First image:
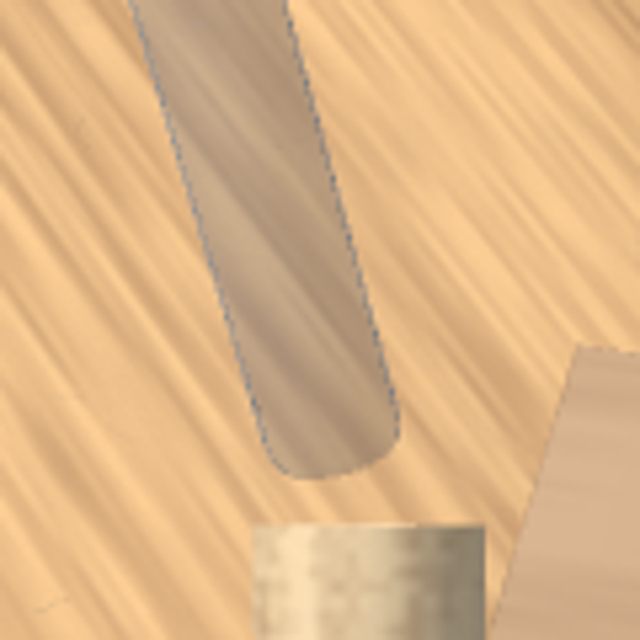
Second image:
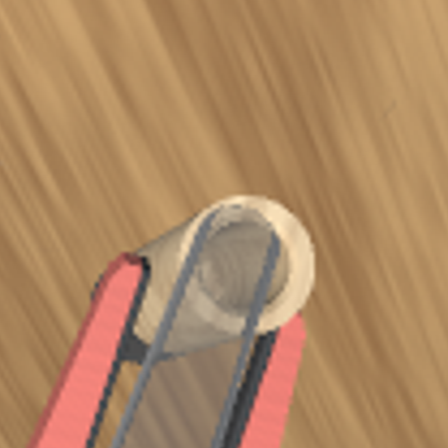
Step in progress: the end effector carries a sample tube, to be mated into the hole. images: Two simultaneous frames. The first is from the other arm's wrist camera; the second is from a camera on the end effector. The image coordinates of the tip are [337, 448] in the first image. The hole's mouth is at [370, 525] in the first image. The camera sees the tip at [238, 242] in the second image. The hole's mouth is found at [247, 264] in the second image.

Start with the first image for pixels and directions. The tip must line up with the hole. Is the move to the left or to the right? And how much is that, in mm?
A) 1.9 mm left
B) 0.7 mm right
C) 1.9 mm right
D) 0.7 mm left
C
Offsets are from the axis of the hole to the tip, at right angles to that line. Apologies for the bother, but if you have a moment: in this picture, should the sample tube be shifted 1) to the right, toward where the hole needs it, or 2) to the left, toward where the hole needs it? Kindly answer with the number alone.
1
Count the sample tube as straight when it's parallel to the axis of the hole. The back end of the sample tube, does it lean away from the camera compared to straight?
No
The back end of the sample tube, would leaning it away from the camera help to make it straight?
Yes
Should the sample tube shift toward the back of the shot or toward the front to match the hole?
Toward the front
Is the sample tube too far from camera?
Yes
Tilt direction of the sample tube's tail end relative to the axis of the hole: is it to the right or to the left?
left
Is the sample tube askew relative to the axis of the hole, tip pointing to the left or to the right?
right
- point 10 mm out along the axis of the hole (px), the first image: [369, 354]
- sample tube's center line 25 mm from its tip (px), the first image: [223, 52]
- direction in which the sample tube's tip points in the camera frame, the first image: [0.16, 0.84, 0.52]
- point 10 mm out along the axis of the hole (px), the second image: [267, 256]
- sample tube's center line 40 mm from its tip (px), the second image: [177, 416]
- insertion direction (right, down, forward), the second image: [-0.31, 0.07, 0.95]
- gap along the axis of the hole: 4.5 mm
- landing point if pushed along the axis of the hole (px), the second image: [229, 246]
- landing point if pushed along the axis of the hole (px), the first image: [337, 525]
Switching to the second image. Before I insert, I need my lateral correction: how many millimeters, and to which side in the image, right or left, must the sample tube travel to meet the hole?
1.7 mm, right
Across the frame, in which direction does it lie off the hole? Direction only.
left
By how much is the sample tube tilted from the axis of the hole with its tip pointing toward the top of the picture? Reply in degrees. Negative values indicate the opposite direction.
+25.6
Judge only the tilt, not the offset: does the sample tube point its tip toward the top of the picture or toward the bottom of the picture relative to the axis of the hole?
up
